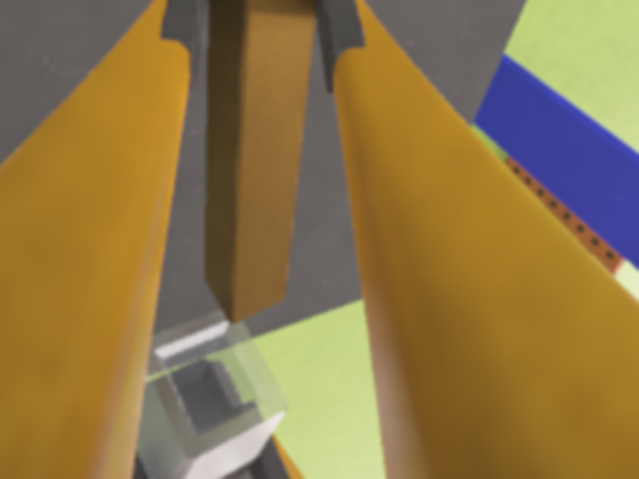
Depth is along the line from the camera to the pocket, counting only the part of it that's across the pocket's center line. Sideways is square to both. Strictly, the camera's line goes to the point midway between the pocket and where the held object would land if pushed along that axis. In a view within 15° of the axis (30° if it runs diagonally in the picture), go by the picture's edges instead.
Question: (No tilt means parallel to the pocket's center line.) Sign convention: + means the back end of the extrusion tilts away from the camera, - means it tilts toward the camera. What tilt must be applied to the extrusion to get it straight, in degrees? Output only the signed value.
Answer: +6
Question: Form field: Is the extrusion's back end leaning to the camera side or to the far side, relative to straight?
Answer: The back end leans 6° to the camera side.
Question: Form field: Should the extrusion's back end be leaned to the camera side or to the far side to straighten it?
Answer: The back end should be leaned 6° to the far side.
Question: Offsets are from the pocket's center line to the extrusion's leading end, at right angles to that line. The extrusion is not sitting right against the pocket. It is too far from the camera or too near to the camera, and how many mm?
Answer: Too far from the camera, by 15.1 mm.
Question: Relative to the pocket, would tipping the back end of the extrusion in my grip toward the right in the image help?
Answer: Yes
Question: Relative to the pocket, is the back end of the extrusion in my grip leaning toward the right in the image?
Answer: No
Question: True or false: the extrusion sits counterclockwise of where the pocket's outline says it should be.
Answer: False.
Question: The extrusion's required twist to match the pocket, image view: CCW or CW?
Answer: CCW
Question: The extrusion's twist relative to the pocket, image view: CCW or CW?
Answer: CW
